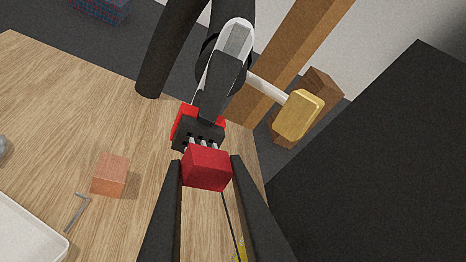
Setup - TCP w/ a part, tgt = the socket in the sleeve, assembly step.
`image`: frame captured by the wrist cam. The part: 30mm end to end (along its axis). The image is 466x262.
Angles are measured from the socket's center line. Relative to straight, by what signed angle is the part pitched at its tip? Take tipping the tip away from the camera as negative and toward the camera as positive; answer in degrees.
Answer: +4°
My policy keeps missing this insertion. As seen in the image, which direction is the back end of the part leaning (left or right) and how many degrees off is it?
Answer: Right, 7 degrees
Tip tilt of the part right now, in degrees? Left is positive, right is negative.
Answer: +7°
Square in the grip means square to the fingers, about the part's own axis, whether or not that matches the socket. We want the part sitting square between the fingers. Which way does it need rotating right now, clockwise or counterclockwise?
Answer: It needs rotating counterclockwise, by 27°.
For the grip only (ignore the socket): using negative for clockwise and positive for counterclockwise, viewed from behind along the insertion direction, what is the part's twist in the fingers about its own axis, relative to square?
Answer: -27°
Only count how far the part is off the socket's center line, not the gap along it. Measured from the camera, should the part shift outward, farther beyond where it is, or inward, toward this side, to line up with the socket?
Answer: Outward
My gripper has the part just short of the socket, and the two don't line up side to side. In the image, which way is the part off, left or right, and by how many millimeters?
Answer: Right, 1.5 mm
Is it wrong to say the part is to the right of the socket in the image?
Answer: No
